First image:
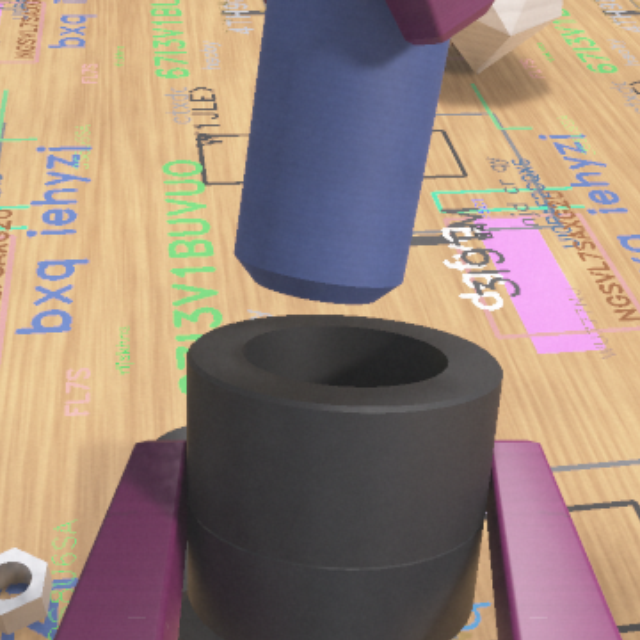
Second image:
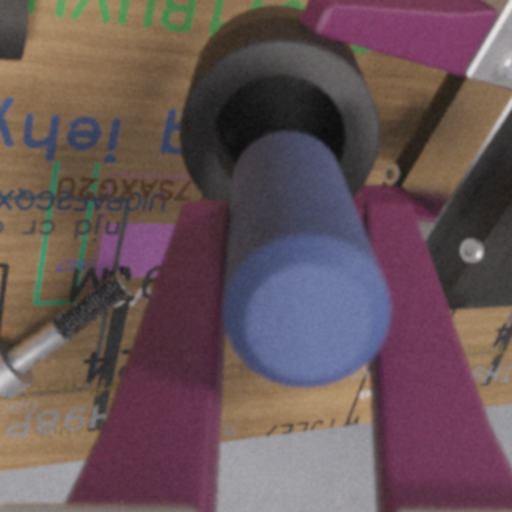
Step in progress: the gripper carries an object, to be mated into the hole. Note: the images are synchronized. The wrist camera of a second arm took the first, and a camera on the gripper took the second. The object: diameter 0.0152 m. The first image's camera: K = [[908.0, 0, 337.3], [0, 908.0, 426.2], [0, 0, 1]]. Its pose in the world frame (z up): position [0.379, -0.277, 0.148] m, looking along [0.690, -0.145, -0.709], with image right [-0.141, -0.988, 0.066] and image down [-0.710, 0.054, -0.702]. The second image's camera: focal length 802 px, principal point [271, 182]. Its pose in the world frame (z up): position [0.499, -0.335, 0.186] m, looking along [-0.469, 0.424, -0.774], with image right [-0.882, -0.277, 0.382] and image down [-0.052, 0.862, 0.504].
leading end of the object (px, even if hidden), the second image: [286, 180]
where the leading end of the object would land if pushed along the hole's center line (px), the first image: [312, 358]
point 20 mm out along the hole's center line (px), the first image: [359, 132]
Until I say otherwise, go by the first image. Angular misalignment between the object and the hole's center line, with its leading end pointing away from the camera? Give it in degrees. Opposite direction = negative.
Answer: -2
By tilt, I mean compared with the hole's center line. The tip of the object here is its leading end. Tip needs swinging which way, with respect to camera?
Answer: Away from the camera.
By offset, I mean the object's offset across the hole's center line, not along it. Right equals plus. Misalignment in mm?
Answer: -3.1 mm
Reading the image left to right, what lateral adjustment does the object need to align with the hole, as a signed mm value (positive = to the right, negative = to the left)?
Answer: +3.1 mm
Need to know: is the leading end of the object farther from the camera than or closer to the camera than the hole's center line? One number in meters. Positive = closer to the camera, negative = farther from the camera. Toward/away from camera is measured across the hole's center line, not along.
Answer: 0.0023
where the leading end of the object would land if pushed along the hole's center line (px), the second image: [285, 163]
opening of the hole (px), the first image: [345, 353]
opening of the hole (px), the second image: [279, 139]
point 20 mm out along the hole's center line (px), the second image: [283, 194]
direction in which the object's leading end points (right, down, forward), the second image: [-0.03, -0.29, 0.96]
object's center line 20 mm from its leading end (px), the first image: [353, 50]
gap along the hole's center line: 0.0066 m
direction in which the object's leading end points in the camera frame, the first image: [-0.17, 0.93, 0.33]
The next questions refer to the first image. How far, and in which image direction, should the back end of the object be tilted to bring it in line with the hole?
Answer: 6° to the left
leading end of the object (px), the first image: [315, 288]
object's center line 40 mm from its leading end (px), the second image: [305, 301]
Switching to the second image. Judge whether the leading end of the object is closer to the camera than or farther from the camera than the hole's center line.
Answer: farther
